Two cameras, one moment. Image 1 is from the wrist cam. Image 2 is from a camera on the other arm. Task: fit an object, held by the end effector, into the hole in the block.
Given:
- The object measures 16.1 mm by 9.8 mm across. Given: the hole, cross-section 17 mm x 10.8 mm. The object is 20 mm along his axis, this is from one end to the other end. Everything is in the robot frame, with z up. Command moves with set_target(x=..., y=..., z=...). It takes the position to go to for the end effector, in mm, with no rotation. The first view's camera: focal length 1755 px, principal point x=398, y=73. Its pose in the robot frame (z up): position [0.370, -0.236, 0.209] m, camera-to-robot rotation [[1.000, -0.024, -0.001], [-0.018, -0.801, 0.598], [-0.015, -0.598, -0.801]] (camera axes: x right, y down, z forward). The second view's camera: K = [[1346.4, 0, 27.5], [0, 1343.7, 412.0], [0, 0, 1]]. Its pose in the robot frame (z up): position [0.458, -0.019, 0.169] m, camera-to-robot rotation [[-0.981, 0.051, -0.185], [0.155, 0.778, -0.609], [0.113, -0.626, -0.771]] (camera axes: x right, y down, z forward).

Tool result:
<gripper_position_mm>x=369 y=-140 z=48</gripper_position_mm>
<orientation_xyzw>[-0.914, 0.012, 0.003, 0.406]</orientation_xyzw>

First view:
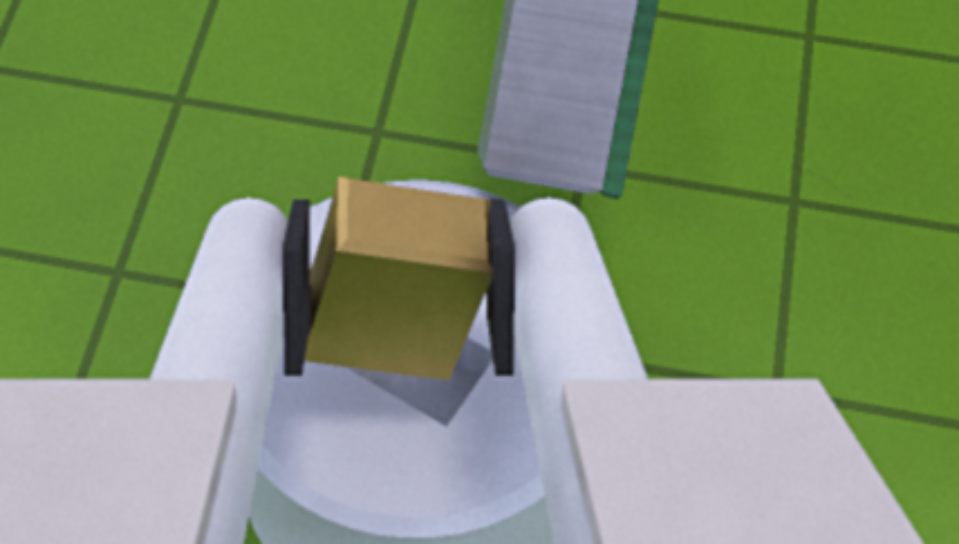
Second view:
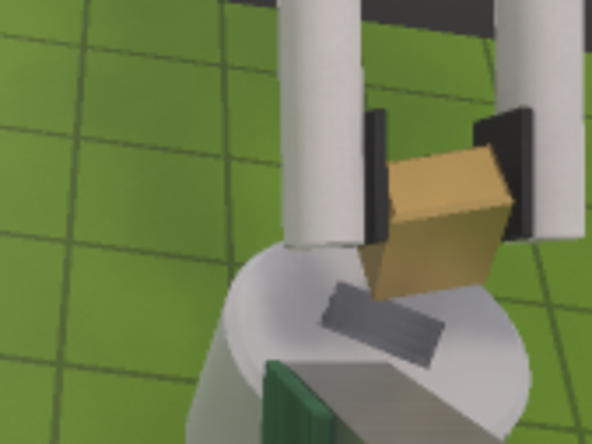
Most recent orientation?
[-0.914, 0.012, 0.003, 0.406]

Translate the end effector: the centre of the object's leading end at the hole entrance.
set_target(x=373, y=-137, z=39)
